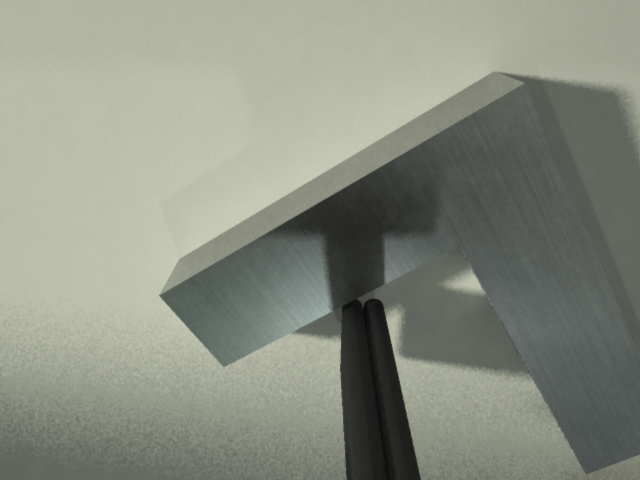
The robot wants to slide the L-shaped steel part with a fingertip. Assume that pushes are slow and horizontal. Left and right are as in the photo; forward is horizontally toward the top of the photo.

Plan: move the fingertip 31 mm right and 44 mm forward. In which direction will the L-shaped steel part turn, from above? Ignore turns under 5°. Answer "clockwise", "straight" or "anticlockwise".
clockwise

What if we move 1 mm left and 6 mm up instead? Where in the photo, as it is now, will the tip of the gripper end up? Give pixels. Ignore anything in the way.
(357, 352)

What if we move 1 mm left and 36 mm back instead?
(350, 447)
